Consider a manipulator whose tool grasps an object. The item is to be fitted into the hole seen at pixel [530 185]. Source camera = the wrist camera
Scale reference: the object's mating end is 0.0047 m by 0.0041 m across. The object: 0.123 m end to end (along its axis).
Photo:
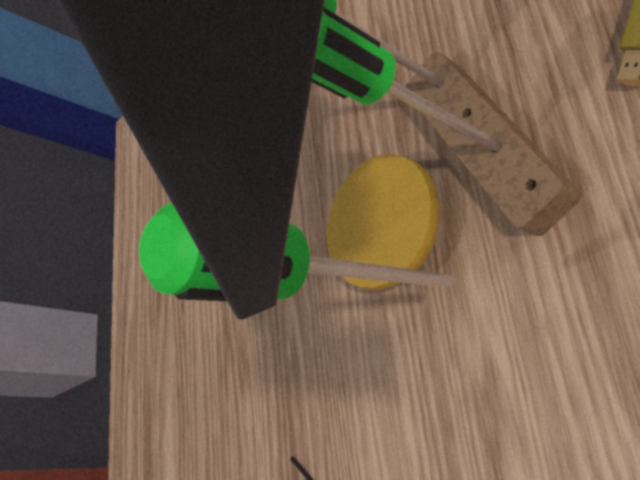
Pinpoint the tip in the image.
(449, 280)
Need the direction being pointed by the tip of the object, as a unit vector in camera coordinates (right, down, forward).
[0.65, 0.11, 0.75]
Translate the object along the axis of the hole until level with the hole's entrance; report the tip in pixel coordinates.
(510, 297)
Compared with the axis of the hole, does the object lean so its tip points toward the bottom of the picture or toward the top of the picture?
Up
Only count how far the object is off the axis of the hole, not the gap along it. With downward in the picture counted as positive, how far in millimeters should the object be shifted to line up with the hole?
-44.8 mm
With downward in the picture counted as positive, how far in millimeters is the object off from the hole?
+44.8 mm
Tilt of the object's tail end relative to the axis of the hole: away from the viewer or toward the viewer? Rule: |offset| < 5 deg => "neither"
Toward
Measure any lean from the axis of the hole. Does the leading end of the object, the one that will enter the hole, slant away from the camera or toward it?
away
